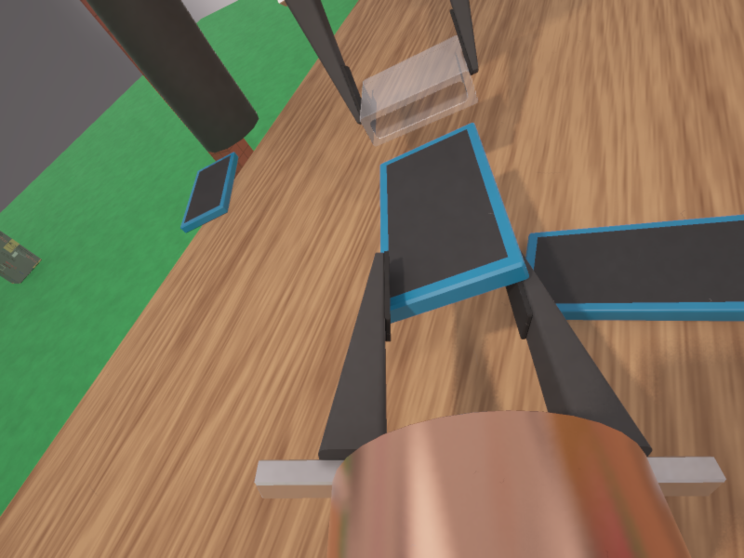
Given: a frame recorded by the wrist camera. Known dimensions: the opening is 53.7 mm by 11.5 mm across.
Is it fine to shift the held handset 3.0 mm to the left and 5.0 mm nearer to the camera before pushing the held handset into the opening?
Not yet. Swing the held handset's tail end 5° further from the camera, pivoting on its leading end. Then make that move, and push it straight in.

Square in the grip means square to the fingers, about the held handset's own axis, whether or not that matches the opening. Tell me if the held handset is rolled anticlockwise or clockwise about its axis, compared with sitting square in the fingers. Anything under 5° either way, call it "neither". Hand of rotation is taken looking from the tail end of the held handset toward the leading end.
Anticlockwise
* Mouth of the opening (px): x=417, y=111
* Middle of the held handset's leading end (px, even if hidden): x=427, y=149
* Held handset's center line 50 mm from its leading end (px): x=437, y=206
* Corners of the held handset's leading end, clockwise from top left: x=381, y=164, x=472, y=123, x=476, y=134, x=387, y=174
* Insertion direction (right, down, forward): [0.02, -0.74, 0.67]
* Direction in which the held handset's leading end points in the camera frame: [0.01, -0.68, 0.73]
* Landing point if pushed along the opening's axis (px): x=424, y=118
